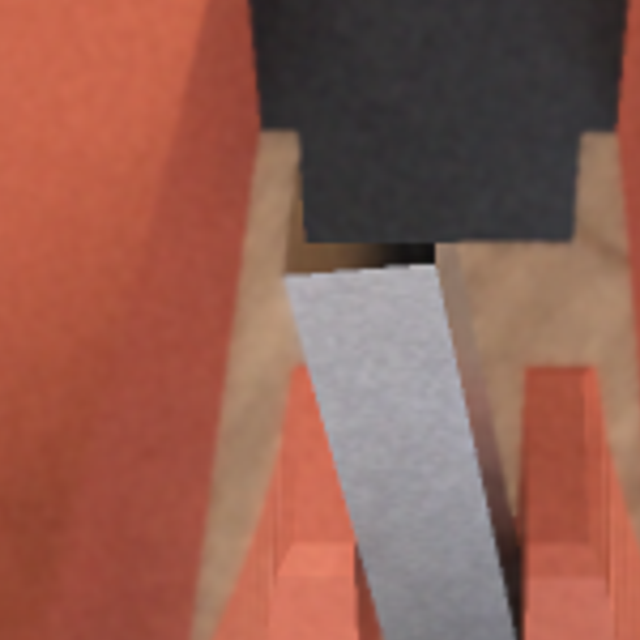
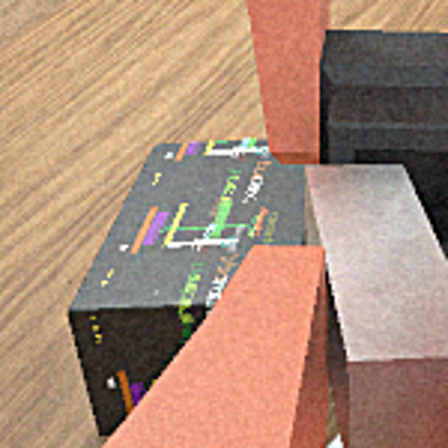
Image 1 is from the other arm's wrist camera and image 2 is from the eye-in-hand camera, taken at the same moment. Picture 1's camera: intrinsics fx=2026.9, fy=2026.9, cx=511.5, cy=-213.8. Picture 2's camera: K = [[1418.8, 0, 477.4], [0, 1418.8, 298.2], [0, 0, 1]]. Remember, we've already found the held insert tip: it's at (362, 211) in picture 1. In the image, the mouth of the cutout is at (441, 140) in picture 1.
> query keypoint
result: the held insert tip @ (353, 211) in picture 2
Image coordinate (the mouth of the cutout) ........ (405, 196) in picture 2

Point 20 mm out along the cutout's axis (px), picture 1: (442, 339)
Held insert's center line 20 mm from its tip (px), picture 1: (415, 430)
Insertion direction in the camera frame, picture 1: [0.02, -0.73, -0.68]
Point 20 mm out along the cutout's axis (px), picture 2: (401, 300)
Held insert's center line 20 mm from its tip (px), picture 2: (379, 293)
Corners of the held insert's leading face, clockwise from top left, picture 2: (304, 166), (402, 163), (401, 255), (306, 258)
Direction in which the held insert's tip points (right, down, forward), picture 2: [-0.18, -0.36, 0.92]
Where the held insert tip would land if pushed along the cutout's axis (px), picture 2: (356, 186)
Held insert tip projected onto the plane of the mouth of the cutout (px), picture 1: (360, 153)

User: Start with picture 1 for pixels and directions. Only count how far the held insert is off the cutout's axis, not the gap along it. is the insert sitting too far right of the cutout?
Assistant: no

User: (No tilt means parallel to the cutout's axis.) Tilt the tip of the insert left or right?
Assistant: Right

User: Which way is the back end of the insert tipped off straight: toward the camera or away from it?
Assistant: The back end is tipped toward the camera.

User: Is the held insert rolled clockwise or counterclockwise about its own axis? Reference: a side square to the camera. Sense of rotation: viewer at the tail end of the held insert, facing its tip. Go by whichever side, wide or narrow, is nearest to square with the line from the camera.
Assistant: Counterclockwise

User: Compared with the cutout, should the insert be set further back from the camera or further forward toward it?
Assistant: Further back

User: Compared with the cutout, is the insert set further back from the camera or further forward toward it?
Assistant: Further forward
